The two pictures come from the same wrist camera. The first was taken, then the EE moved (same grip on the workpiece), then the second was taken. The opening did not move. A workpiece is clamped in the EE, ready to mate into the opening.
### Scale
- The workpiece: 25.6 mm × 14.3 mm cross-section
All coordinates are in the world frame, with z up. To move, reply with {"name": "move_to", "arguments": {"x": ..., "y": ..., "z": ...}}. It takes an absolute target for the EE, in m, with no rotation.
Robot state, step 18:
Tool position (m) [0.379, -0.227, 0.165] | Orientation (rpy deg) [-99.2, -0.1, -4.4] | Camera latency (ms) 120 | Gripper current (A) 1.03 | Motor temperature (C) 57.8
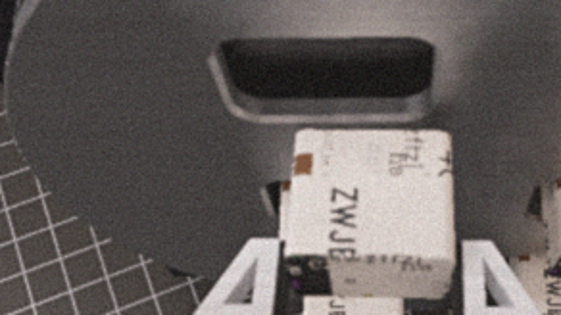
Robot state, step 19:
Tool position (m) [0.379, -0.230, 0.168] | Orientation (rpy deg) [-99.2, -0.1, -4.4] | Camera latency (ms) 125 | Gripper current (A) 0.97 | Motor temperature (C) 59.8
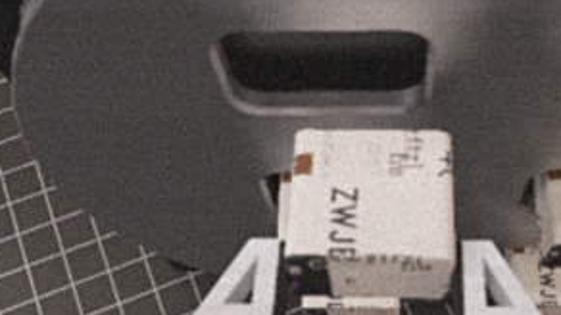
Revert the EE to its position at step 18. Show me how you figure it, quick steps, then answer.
Now at [0.379, -0.230, 0.168]
Move by [0.000, 0.003, -0.003]
x: 0.379 + 0.000 = 0.379
y: -0.230 + 0.003 = -0.227
z: 0.168 - 0.003 = 0.165
So: {"name": "move_to", "arguments": {"x": 0.379, "y": -0.227, "z": 0.165}}
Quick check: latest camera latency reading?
125 ms
